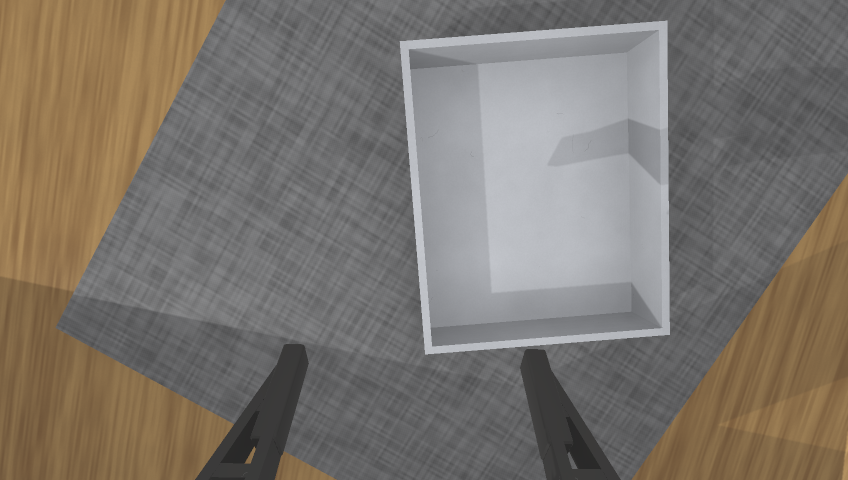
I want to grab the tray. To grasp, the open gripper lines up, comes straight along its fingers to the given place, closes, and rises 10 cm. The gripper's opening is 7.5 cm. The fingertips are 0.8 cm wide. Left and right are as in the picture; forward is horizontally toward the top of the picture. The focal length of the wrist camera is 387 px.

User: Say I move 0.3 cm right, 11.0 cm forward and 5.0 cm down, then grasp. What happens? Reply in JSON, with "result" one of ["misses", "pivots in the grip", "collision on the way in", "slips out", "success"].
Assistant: {"result": "misses"}
